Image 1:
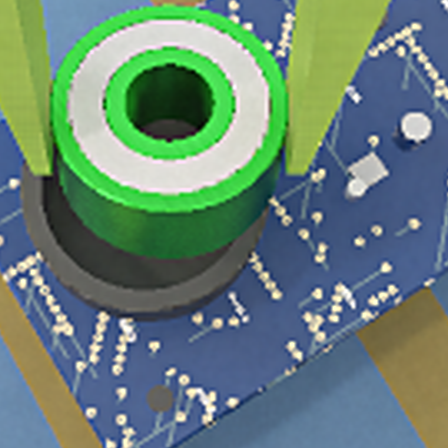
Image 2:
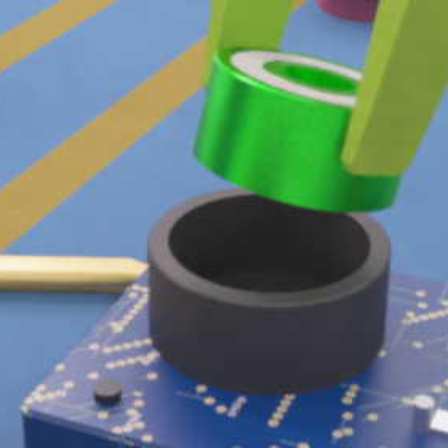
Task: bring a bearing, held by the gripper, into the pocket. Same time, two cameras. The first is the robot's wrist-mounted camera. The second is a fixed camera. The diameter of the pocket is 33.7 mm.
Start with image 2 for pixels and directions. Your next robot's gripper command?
Swing the bearing's upper end 12° left and 9° closer to the camera, pivoting on its bottom. Shift the bearing 4 mm left and 2 mm farther from the camera. Then push it straight in.
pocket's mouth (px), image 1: (145, 185)
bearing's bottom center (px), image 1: (169, 156)
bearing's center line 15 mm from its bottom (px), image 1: (169, 104)
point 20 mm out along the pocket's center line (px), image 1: (142, 157)
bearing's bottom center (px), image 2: (294, 172)
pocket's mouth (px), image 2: (269, 239)
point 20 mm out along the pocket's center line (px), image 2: (272, 130)
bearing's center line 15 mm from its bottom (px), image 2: (317, 83)
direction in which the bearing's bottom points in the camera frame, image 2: [-0.23, 0.93, 0.28]
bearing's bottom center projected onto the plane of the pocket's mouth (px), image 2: (291, 246)
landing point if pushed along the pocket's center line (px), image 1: (169, 175)

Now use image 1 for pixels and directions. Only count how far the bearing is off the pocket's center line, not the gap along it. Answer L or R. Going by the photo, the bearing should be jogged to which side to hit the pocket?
L

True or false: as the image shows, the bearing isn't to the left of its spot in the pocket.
True
